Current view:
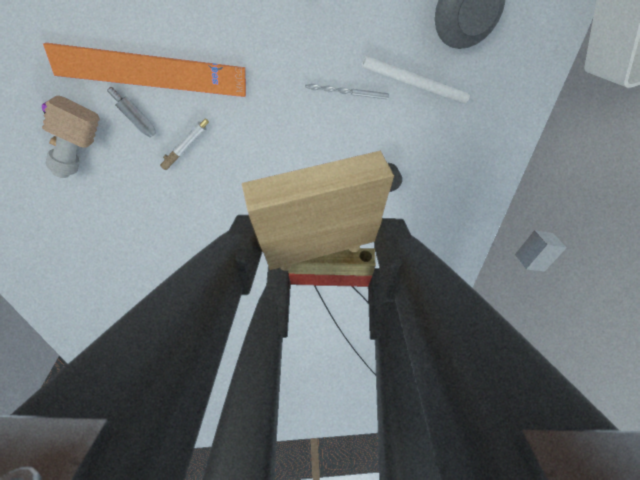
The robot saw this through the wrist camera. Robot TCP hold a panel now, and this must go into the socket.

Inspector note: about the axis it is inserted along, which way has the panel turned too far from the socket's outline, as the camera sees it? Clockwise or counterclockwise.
counterclockwise

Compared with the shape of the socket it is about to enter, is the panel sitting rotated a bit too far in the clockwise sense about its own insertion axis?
No

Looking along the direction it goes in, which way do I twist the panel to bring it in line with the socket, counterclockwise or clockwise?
Twist it 17° clockwise.

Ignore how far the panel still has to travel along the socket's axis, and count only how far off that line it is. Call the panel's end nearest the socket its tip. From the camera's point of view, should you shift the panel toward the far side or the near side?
The far side

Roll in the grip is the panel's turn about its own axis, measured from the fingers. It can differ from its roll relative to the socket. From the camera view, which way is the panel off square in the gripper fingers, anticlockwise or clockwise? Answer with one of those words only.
anticlockwise

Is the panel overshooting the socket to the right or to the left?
left

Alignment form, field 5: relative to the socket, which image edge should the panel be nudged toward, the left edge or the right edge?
Right edge

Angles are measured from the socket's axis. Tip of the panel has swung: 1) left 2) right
2

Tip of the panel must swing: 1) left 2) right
1
